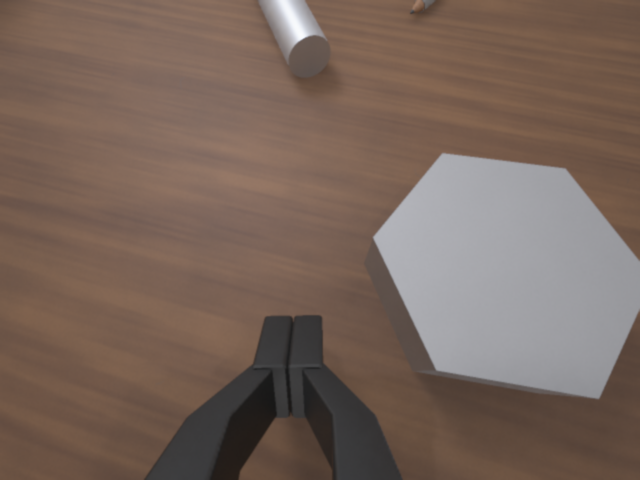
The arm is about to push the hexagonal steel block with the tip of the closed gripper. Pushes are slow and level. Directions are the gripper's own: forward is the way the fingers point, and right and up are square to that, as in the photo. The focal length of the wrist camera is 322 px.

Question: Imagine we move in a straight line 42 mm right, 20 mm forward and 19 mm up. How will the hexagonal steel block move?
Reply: It slides, and turns clockwise by about 10° (seen from above).

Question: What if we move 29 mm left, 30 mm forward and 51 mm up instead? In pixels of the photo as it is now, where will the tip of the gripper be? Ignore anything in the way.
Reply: [212, 171]

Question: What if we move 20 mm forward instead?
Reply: [298, 304]
